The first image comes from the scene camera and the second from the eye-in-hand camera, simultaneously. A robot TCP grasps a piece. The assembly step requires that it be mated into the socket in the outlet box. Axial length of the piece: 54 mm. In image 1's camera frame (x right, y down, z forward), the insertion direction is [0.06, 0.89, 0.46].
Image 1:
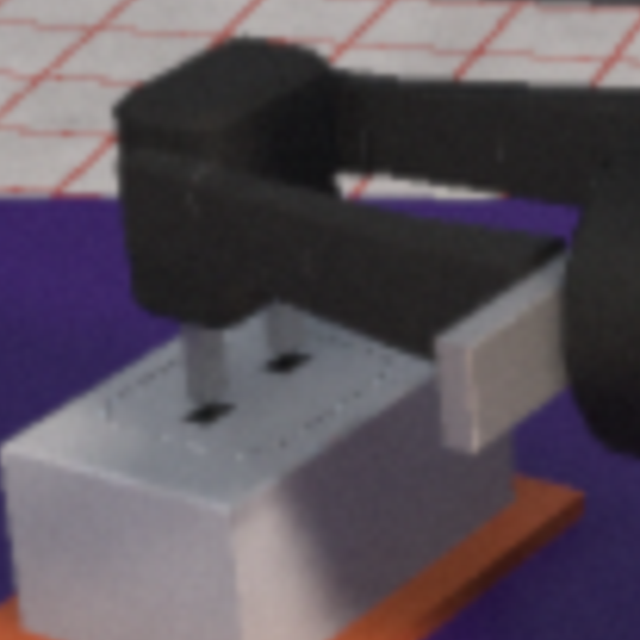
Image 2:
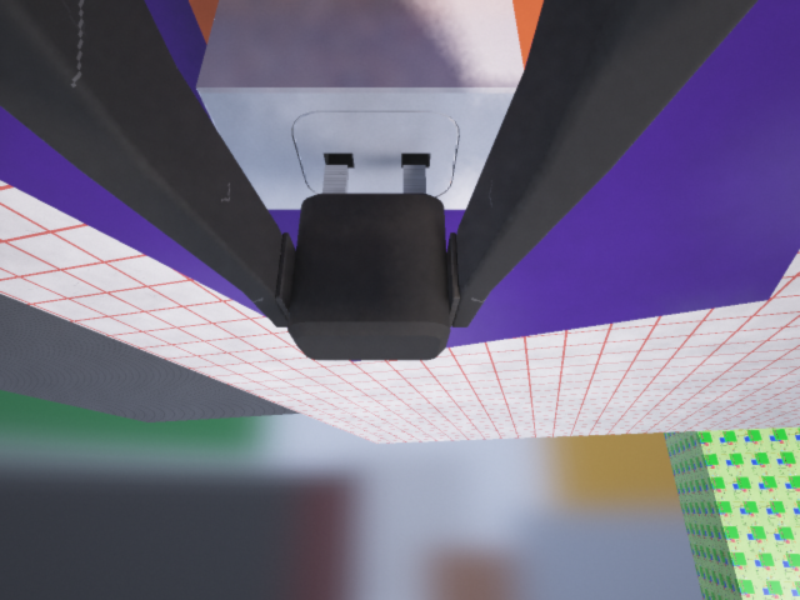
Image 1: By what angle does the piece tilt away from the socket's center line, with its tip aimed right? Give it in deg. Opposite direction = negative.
0
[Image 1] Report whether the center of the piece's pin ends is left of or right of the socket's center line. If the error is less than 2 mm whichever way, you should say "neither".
neither
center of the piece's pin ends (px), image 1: x=248, y=371
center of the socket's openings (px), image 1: x=248, y=387
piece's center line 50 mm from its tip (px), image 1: x=223, y=96
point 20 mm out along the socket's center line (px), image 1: x=238, y=280
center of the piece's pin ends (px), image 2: x=375, y=168
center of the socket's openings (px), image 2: x=377, y=160
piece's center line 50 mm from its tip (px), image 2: x=370, y=332
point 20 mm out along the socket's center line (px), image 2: x=375, y=218
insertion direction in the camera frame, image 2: [0.00, -0.91, 0.42]
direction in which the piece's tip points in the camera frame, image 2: [0.00, -0.91, 0.42]
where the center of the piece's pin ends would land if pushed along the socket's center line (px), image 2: x=375, y=160
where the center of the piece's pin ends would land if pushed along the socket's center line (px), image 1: x=249, y=386
